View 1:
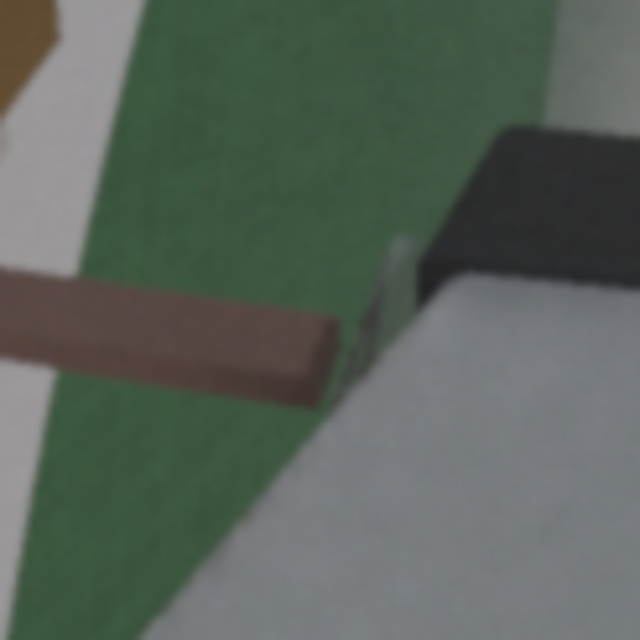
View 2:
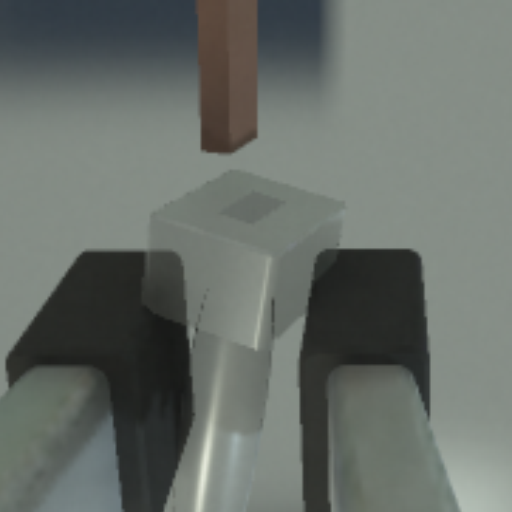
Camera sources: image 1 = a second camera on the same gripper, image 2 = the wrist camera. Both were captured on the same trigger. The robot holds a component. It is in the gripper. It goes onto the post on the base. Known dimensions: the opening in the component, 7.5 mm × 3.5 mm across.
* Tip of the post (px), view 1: [329, 363]
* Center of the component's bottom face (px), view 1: [353, 379]
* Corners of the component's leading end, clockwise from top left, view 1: [395, 229], [373, 358], [313, 532], [329, 404]
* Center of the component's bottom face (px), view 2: [253, 207]
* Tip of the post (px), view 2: [230, 144]
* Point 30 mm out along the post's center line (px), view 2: [235, 416]
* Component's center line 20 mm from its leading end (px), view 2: [225, 394]
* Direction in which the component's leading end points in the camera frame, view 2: [0.18, -0.90, -0.41]
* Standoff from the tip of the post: 3.6 mm
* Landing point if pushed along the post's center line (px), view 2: [253, 169]
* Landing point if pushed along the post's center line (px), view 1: [300, 371]

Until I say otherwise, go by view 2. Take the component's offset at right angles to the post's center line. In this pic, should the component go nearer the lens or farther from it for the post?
Farther

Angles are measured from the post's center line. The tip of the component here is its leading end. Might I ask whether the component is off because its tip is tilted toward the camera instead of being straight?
Yes

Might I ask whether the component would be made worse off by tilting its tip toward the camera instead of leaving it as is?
Yes

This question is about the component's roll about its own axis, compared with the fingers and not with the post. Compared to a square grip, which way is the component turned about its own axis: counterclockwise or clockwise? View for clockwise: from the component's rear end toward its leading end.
Counterclockwise

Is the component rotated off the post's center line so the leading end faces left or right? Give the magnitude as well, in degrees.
8° right

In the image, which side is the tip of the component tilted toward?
Right

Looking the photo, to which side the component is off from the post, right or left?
Right

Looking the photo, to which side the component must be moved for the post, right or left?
Left

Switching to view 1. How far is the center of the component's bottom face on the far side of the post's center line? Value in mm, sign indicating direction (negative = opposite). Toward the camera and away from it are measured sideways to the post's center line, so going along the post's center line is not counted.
-8.7
